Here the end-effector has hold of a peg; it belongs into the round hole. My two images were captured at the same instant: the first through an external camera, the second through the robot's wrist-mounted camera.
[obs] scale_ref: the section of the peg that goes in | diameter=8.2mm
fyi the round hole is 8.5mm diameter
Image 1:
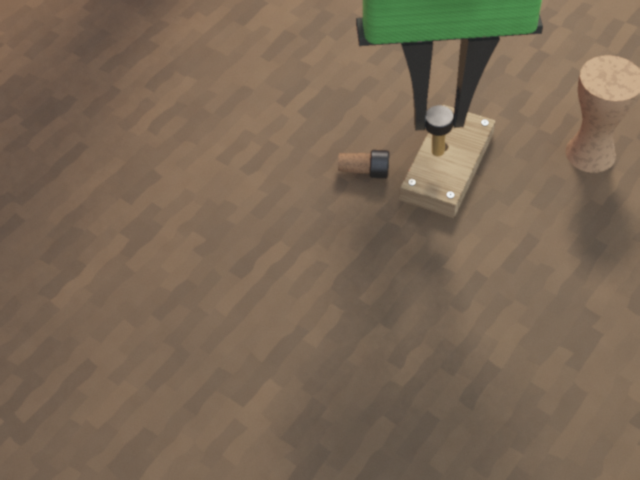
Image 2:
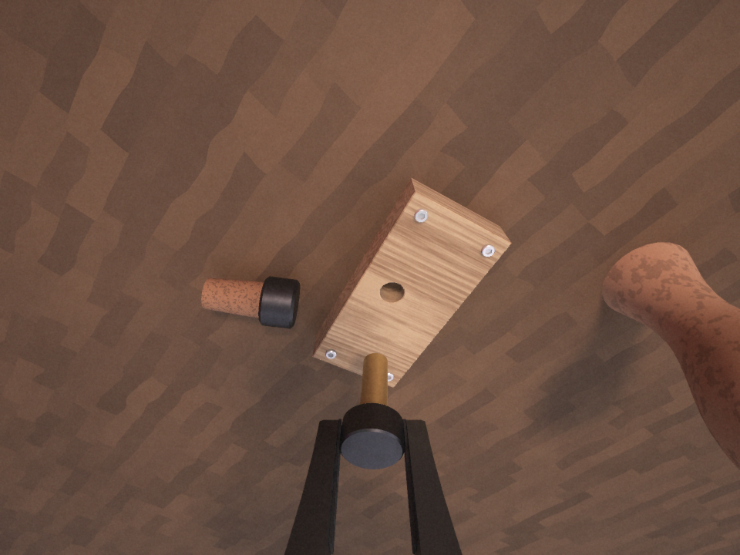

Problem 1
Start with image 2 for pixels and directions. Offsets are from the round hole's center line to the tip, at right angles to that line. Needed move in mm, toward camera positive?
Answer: 16.7 mm

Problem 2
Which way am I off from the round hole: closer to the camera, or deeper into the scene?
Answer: Deeper into the scene.

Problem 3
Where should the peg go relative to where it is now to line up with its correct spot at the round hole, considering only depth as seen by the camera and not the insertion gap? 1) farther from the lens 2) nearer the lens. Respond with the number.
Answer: 2

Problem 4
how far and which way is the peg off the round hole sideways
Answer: 6.7 mm left

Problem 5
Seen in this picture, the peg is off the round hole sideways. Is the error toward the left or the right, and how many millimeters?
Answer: Toward the left, 6.7 mm

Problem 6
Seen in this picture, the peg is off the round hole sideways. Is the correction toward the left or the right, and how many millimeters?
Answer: Toward the right, 6.7 mm

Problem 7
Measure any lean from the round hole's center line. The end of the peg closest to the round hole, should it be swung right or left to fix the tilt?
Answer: It should be swung left.
